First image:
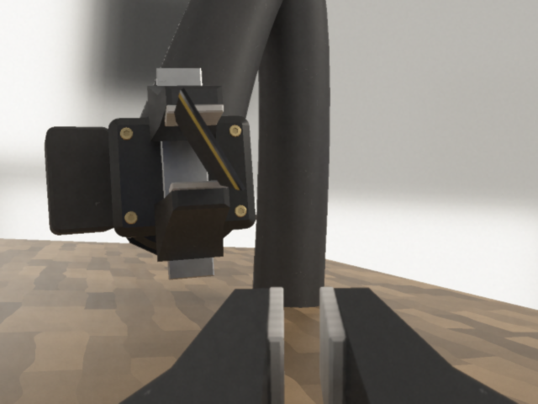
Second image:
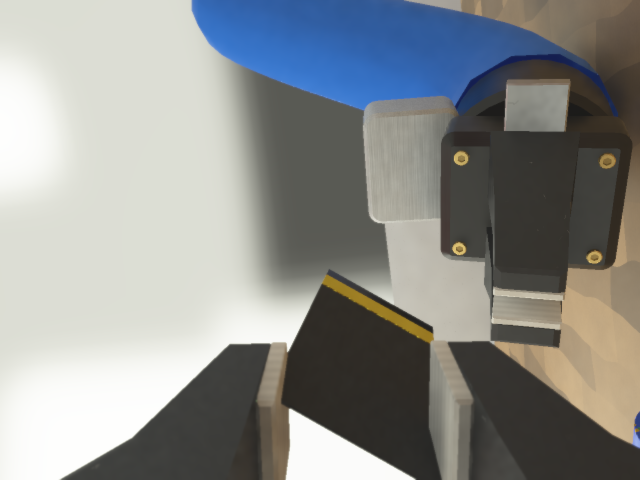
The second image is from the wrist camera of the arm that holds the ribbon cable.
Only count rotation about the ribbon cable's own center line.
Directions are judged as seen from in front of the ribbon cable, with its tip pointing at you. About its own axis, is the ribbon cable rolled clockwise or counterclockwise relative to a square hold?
Counterclockwise
